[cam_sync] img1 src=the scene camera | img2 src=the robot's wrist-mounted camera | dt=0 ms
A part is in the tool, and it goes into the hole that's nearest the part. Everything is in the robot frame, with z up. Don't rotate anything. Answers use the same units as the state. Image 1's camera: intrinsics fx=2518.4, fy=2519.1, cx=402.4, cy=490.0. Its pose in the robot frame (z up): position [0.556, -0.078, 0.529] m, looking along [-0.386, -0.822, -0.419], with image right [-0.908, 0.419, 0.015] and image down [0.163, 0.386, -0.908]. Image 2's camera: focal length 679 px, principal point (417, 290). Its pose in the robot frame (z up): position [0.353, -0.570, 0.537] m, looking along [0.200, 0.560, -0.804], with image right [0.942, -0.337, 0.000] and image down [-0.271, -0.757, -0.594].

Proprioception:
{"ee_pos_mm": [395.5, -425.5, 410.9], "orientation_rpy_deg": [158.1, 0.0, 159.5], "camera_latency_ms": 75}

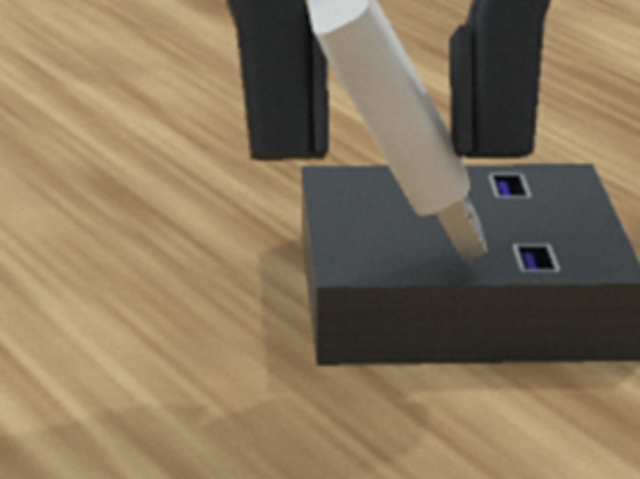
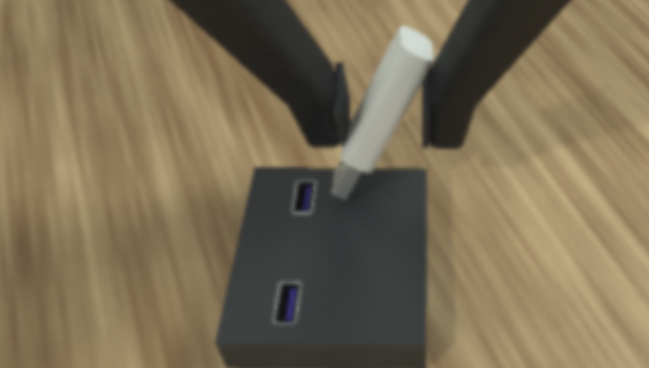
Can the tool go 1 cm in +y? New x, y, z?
[395.5, -415.5, 410.9]
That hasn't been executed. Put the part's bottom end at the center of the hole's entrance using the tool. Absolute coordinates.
[384.9, -422.7, 407.4]
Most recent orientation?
[158.1, 0.0, 159.5]
